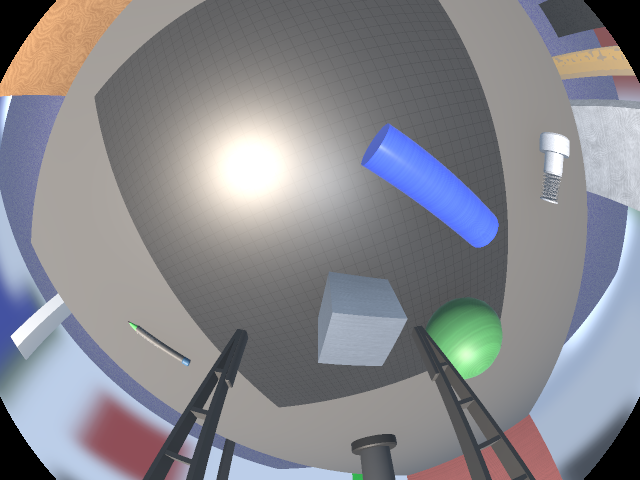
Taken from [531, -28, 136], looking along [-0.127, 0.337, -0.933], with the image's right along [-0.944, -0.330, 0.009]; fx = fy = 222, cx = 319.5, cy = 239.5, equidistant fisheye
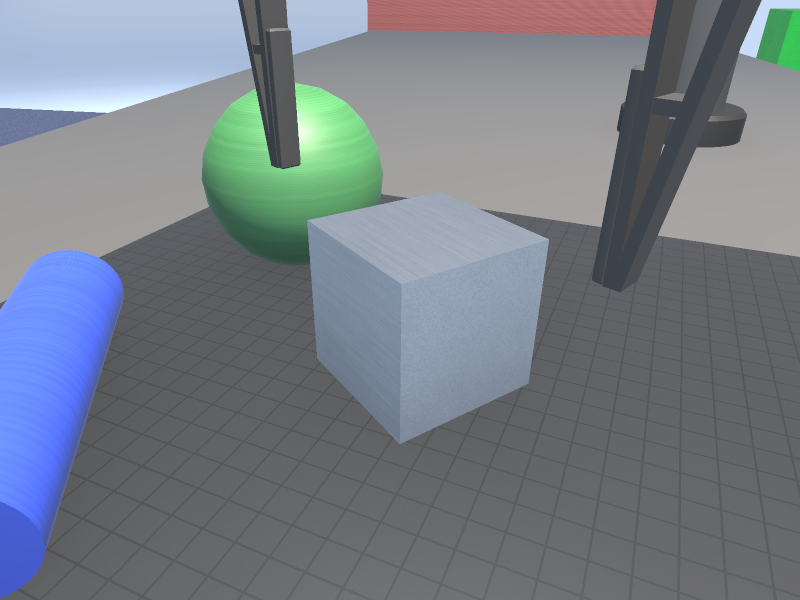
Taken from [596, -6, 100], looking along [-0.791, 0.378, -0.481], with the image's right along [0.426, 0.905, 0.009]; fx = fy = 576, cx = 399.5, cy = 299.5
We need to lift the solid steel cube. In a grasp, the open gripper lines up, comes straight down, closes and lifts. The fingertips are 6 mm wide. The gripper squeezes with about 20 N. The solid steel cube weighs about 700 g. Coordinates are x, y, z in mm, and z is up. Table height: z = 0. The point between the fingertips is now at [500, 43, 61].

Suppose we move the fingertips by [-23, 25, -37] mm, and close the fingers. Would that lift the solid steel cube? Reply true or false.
true
